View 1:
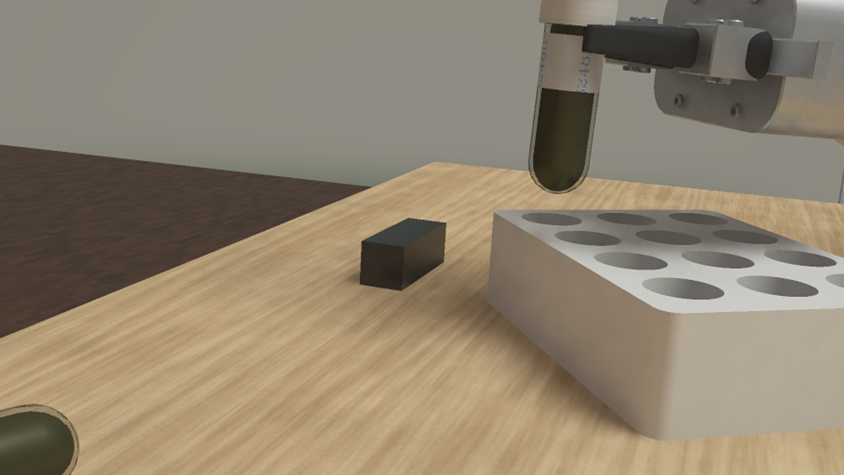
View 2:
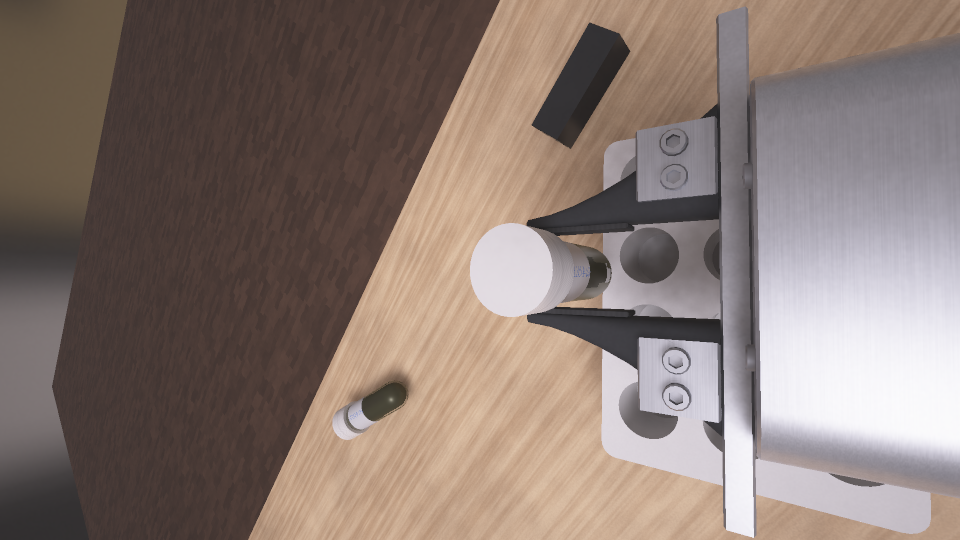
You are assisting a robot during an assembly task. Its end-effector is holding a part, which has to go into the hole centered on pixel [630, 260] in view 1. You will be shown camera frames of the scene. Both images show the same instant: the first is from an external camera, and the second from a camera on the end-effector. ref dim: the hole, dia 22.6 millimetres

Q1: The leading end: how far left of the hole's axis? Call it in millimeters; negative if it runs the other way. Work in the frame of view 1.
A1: 25.8
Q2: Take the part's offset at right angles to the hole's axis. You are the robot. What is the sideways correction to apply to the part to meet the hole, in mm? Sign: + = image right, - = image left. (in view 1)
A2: +25.8 mm
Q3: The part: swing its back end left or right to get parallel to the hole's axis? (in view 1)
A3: Left
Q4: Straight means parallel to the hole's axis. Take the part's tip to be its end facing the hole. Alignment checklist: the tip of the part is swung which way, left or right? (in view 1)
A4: left
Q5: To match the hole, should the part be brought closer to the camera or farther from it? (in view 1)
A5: Closer
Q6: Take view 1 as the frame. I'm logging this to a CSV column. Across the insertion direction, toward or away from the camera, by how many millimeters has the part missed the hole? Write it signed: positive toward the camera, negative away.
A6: -13.3
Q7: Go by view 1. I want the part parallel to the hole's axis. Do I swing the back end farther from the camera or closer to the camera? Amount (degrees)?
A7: 1° closer
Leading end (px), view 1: [554, 193]
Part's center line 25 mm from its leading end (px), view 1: [564, 116]
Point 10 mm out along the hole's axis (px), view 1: [634, 229]
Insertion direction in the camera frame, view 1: [-0.06, 0.97, 0.22]
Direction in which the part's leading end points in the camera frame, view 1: [-0.10, 0.97, 0.21]
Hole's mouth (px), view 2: [647, 332]
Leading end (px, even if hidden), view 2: [591, 273]
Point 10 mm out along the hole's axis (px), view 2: [641, 335]
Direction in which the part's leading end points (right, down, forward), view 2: [0.54, 0.02, 0.84]
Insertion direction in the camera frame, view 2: [0.57, 0.02, 0.82]
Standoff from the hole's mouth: 16.9 mm
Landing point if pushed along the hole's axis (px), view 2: [605, 273]
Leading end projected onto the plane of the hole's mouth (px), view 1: [550, 243]
